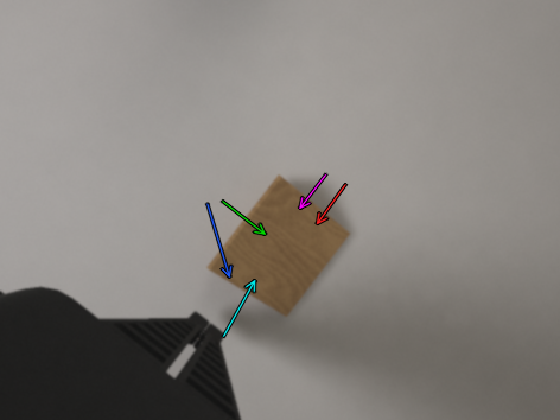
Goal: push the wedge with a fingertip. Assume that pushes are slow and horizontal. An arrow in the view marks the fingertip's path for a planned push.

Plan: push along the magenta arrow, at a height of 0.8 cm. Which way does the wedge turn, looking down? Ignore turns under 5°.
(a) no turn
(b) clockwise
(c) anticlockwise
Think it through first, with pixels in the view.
The push goes from (325, 174) to (300, 207).
In the view, it goes mostly down.
The center of mass is at (273, 241).
The push's line passes through the center of mass.
Pushing down, through the center of mass, slides it with almost no turn.
Answer: a
